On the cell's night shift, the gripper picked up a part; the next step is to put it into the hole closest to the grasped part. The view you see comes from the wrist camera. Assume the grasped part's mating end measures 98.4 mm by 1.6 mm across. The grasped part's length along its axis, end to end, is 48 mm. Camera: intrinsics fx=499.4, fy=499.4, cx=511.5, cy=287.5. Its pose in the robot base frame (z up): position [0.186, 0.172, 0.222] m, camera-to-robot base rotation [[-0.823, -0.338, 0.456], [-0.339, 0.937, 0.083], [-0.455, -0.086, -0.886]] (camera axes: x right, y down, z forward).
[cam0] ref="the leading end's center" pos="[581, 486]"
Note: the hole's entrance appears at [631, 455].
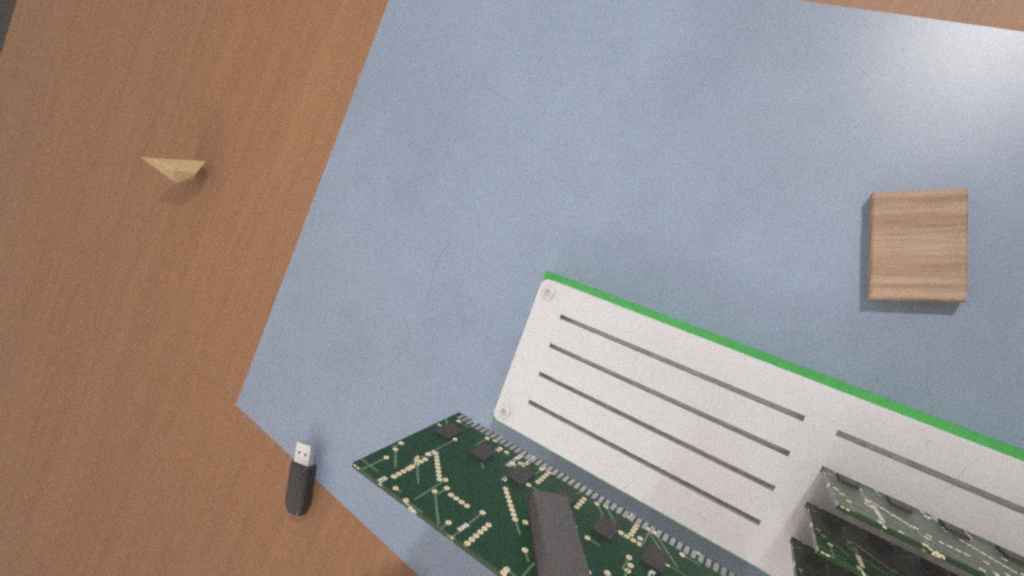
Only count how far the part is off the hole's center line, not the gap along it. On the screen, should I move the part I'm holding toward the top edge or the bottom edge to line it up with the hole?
bottom
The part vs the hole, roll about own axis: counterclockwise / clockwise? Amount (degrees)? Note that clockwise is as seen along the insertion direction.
0 degrees
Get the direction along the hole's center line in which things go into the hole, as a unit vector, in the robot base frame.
[0.00, 0.00, -1.00]
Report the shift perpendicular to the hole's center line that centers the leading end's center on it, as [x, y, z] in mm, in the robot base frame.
[-2.5, 0.9, 0.0]
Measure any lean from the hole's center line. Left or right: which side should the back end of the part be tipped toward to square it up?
Right
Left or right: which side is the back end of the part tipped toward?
Left
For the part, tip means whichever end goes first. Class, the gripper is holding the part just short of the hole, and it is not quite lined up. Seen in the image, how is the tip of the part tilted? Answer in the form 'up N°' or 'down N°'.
up 9°
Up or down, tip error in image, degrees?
Up 9°
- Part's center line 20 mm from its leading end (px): [553, 516]
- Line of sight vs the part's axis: 34 degrees
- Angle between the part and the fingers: 36 degrees
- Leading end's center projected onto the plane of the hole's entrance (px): [626, 450]
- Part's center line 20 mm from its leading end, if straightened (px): [557, 505]
